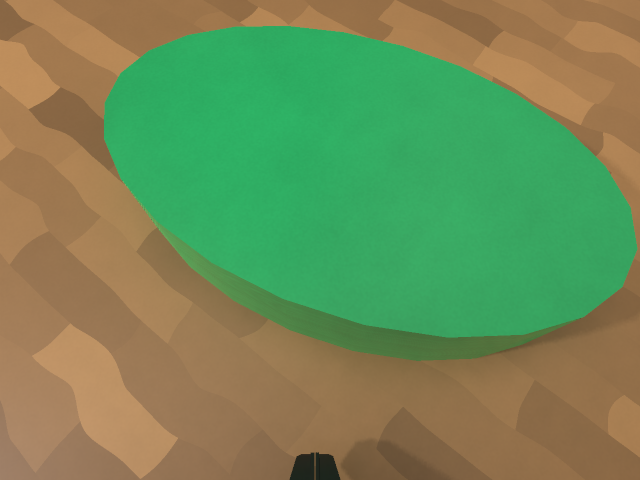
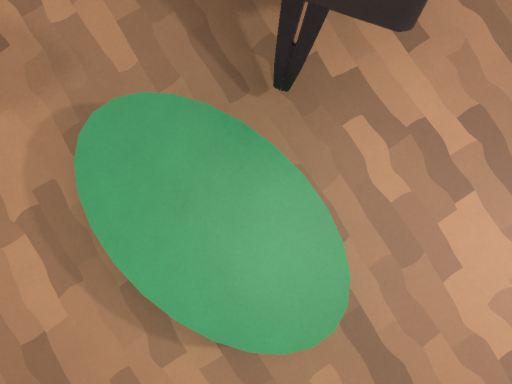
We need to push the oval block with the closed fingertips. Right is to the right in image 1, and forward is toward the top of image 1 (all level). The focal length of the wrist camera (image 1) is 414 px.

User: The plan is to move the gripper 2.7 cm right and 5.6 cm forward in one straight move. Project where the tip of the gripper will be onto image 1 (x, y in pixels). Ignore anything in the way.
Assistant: (407, 245)

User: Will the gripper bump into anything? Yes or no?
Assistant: Yes

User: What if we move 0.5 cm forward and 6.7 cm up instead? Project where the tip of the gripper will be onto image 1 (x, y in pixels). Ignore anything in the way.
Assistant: (315, 440)

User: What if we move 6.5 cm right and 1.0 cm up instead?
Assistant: (620, 465)

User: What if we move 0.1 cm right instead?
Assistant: (320, 462)
